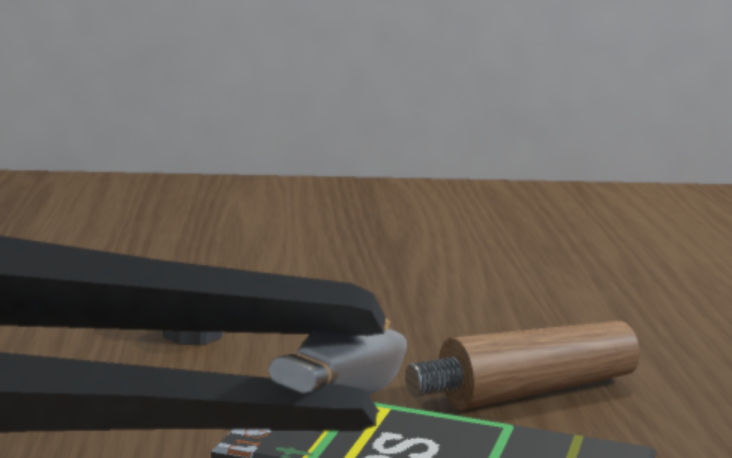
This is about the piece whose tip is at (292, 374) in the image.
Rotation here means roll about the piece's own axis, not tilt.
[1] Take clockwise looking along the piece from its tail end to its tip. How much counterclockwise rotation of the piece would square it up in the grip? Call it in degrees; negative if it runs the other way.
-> -18
